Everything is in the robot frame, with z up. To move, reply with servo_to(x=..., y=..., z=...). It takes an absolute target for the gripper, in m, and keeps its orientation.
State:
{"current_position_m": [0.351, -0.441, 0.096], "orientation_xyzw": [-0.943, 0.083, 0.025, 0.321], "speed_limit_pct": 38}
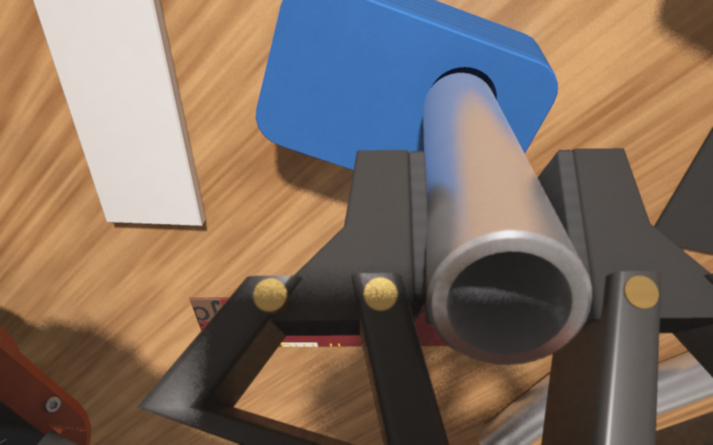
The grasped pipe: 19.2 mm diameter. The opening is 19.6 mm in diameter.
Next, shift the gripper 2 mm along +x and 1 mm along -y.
servo_to(x=0.353, y=-0.442, z=0.096)
